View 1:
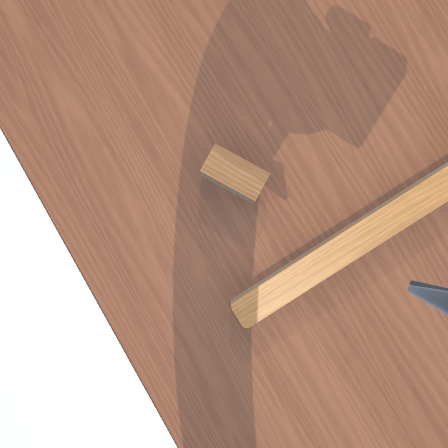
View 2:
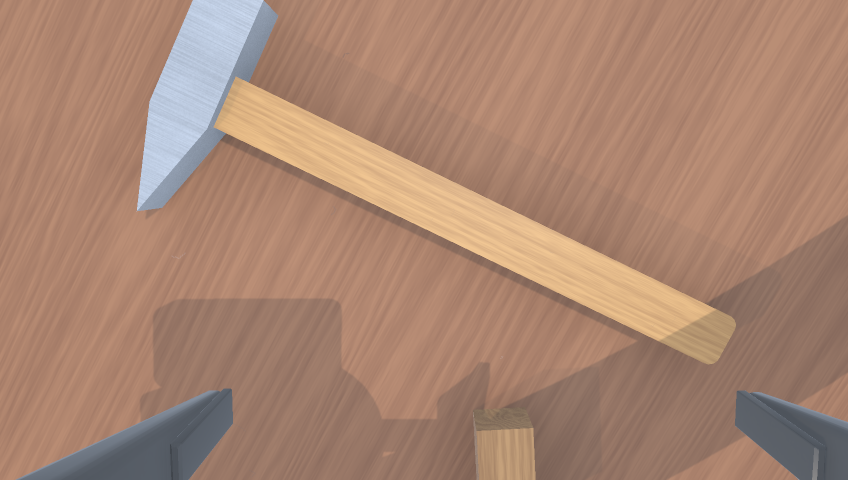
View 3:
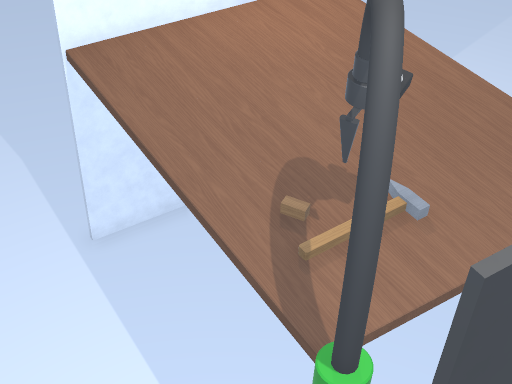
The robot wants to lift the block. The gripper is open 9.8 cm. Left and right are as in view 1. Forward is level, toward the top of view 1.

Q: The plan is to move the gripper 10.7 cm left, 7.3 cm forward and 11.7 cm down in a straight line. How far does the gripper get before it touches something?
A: All the way
